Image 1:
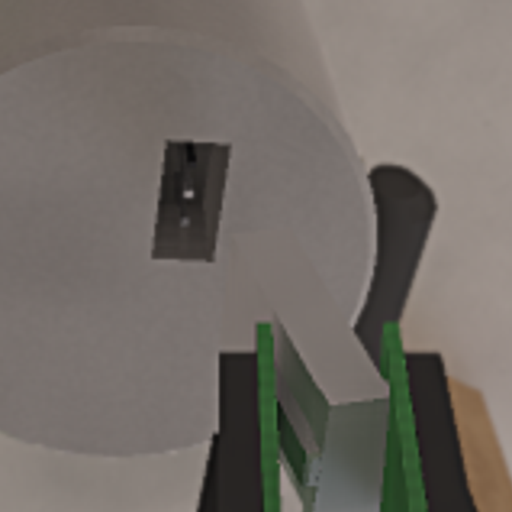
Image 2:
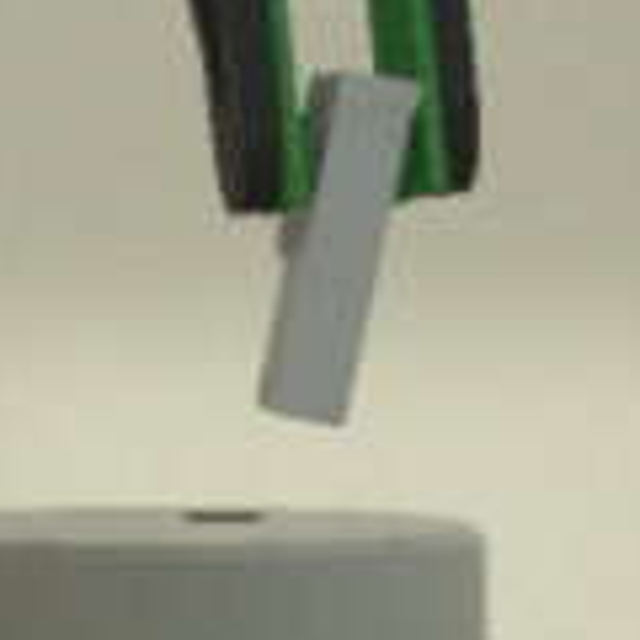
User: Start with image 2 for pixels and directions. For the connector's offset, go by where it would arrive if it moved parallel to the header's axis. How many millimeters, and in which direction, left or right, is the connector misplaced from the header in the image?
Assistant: 5.6 mm, right
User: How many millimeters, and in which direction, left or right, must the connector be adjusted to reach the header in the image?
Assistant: 5.6 mm, left
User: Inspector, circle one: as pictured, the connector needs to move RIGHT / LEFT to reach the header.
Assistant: Left
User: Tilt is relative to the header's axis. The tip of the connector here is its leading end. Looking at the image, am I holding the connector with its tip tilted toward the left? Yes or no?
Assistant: Yes
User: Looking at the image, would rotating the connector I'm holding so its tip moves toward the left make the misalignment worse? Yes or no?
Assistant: Yes
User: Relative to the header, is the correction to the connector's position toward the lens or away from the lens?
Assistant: Away from the lens
